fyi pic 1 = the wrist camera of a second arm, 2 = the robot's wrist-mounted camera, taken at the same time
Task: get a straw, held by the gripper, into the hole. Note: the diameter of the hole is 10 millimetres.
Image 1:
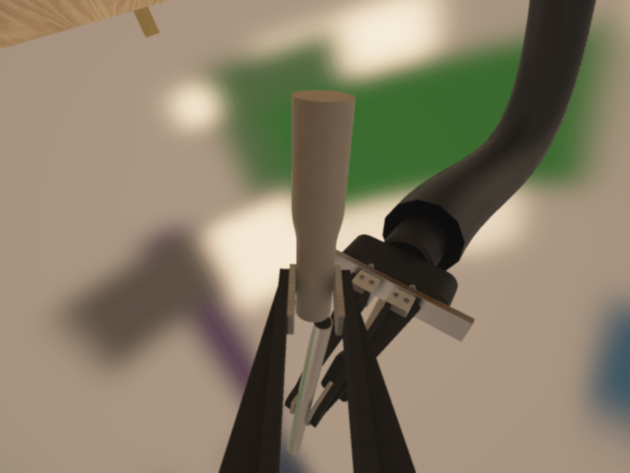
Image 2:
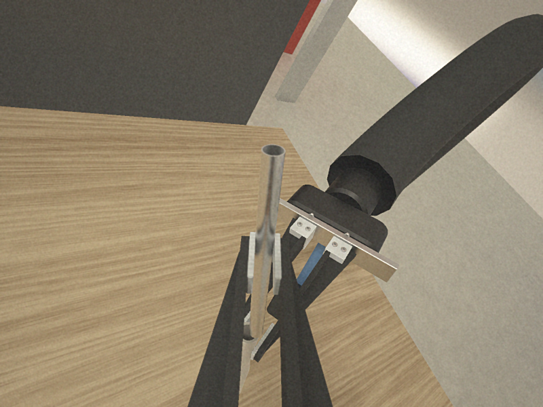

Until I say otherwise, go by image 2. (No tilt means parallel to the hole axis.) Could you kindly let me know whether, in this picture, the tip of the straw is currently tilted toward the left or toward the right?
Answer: The tip is tilted toward the right.

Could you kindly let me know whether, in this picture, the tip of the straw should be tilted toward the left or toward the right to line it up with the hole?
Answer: The tip should be tilted toward the left.

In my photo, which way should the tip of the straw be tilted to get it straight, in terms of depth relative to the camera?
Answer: Toward the camera

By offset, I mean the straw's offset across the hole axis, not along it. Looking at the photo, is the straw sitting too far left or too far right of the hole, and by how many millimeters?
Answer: Too far right, 4 mm

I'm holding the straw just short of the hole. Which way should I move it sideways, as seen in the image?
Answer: Left.

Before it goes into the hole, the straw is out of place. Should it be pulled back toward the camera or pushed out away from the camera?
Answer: Pushed out

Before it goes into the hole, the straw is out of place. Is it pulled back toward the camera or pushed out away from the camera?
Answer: Pulled back

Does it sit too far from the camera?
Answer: No.
